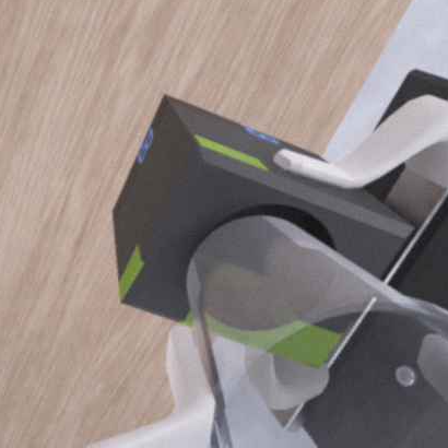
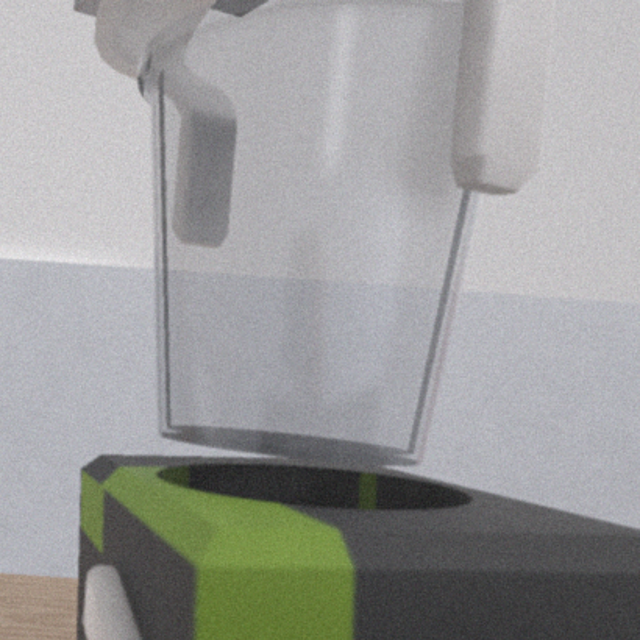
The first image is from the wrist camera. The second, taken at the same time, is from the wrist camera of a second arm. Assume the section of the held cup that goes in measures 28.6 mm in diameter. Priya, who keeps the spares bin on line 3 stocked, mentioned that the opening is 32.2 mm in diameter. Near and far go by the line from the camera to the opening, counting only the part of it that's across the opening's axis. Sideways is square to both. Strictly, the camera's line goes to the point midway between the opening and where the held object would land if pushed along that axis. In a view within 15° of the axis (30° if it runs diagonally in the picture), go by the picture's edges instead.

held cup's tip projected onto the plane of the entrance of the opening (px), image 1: (248, 269)
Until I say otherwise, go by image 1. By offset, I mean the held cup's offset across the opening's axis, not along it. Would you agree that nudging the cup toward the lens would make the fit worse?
Yes
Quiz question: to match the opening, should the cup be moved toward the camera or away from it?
Away from it
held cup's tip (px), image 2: (282, 447)
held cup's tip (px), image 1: (252, 277)
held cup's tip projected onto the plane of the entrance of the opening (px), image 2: (281, 477)
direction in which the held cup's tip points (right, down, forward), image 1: [-0.02, -0.31, 0.95]
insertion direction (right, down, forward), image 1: [0.00, -0.36, 0.93]
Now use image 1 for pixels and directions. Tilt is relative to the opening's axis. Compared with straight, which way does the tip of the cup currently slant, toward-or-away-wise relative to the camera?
Away from the camera
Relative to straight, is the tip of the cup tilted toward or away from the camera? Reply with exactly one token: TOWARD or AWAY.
AWAY
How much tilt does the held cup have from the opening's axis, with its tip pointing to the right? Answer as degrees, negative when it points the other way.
-3
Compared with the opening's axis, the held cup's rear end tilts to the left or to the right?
right
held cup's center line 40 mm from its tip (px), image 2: (312, 105)
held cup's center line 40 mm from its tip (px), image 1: (341, 411)
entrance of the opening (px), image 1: (263, 270)
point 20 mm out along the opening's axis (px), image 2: (307, 305)
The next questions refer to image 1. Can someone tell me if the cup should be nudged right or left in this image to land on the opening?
It should be nudged right.
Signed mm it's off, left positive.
3 mm
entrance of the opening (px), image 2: (302, 482)
